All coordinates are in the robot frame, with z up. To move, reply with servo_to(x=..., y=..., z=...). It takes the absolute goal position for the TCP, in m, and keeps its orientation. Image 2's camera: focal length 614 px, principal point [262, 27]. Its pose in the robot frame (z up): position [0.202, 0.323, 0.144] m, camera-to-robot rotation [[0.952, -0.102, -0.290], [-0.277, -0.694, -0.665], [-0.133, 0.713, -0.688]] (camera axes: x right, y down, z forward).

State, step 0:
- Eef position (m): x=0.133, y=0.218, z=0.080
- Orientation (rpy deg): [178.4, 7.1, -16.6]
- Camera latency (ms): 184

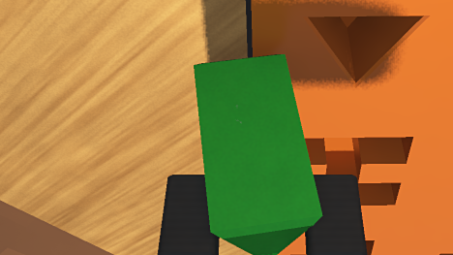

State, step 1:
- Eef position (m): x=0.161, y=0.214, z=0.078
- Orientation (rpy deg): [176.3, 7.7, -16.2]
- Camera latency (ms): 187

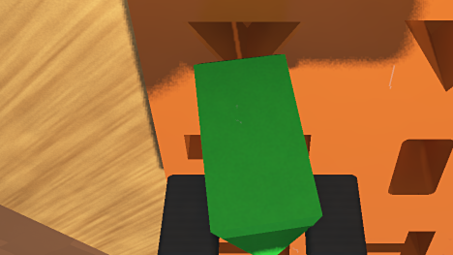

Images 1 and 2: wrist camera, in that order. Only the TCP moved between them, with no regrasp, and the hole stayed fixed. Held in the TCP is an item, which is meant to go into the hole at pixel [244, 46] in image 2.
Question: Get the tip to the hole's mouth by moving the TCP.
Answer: servo_to(x=0.163, y=0.218, z=0.073)
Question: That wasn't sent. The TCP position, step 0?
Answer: x=0.133, y=0.218, z=0.080
